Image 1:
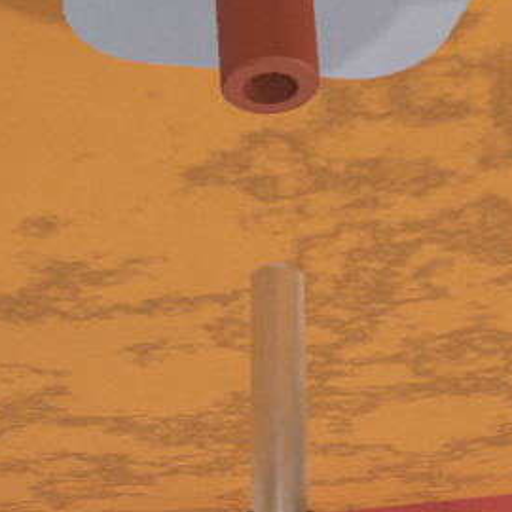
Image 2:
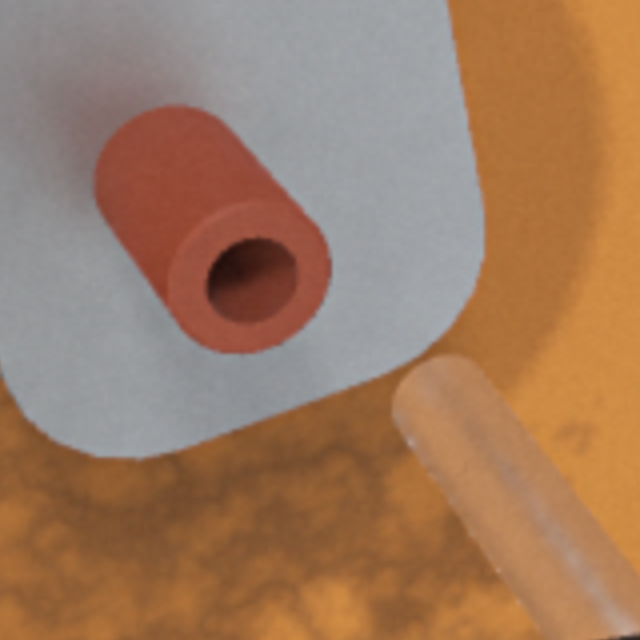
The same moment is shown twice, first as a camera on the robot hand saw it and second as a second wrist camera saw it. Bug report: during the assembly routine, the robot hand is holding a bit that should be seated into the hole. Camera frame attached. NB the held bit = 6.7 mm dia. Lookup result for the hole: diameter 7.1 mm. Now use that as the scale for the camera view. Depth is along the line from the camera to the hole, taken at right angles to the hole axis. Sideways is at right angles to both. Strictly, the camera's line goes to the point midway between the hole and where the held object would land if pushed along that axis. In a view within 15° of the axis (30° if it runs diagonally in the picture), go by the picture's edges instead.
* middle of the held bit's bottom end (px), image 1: x=277, y=272
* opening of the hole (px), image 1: x=270, y=88
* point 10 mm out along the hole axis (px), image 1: x=275, y=160
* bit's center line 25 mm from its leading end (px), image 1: x=279, y=467
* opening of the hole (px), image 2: x=252, y=281
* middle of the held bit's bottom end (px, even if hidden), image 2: x=435, y=393
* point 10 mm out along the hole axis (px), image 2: x=300, y=340
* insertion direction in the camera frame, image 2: [-0.49, -0.48, 0.73]
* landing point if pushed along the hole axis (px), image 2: x=314, y=254
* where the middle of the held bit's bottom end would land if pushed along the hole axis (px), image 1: x=265, y=110
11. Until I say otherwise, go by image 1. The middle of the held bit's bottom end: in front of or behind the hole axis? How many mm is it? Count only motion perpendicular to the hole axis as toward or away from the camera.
behind, 5 mm
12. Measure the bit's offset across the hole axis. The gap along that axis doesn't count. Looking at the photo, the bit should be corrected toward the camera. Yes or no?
Yes
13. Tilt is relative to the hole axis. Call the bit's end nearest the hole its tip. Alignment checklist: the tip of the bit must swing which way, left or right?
left
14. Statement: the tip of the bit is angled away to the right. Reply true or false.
true
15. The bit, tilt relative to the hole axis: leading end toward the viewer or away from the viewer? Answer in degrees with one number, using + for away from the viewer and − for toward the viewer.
+2.5
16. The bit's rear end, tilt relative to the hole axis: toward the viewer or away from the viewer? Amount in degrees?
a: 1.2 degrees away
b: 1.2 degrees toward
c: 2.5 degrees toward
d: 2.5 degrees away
c
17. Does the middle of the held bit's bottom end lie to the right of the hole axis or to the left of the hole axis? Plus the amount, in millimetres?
left, 1 mm
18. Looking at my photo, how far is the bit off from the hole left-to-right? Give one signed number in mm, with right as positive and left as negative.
-1 mm
